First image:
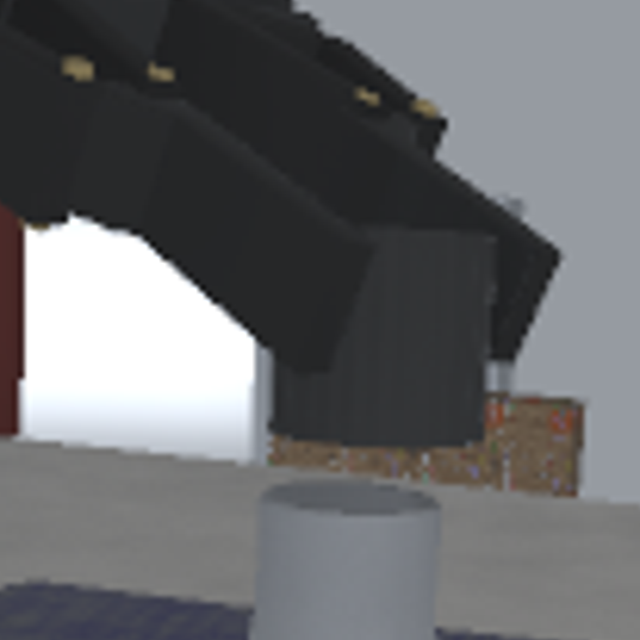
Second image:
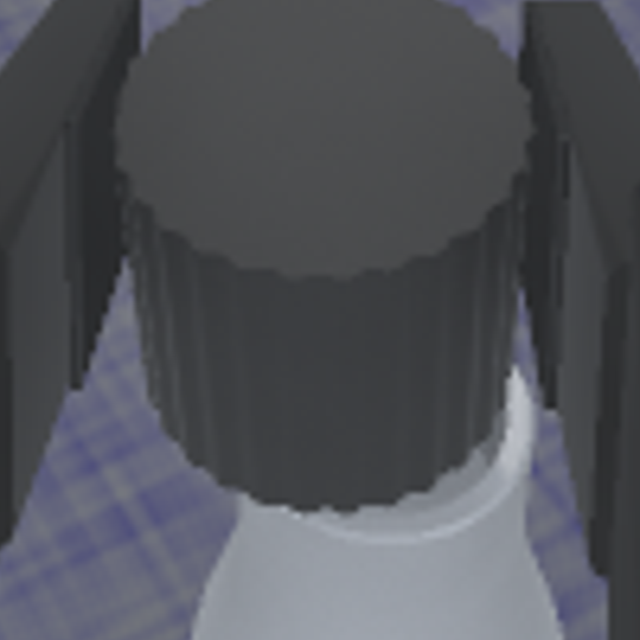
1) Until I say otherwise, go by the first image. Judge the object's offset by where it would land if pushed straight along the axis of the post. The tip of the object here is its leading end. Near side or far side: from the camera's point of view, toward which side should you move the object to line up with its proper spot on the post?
Near side
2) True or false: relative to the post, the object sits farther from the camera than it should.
True
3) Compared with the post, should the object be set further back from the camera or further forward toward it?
Further forward
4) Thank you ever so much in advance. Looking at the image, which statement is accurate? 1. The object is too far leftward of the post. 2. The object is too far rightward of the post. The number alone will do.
2
